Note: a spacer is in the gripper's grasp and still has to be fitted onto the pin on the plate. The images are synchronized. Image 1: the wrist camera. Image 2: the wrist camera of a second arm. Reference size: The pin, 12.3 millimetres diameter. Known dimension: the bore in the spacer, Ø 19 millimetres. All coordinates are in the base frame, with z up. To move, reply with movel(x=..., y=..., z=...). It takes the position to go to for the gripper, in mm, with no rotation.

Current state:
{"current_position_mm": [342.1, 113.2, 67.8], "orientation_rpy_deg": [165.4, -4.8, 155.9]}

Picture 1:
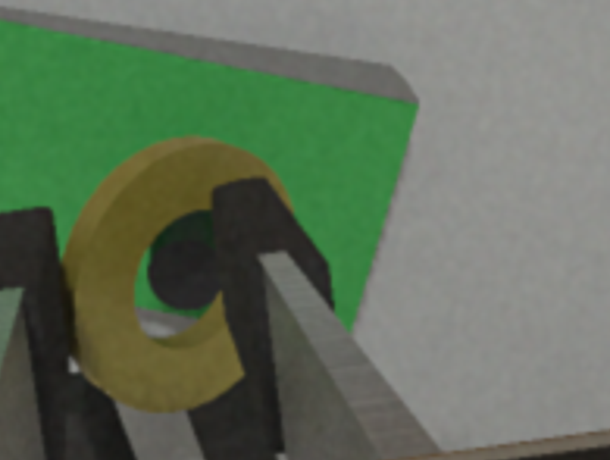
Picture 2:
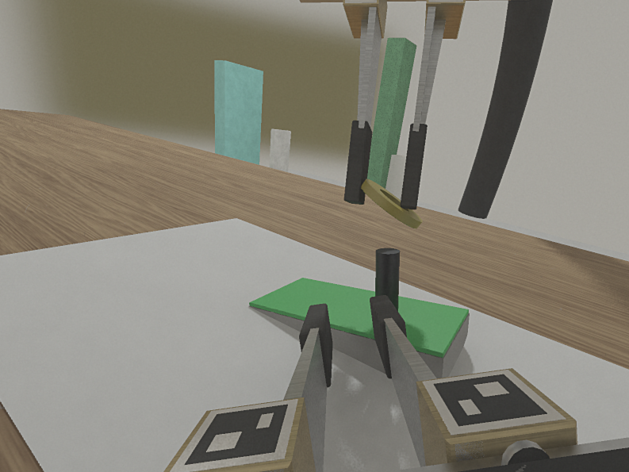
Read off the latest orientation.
[165.4, -4.8, 155.9]
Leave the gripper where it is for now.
movel(x=342.1, y=113.2, z=67.8)
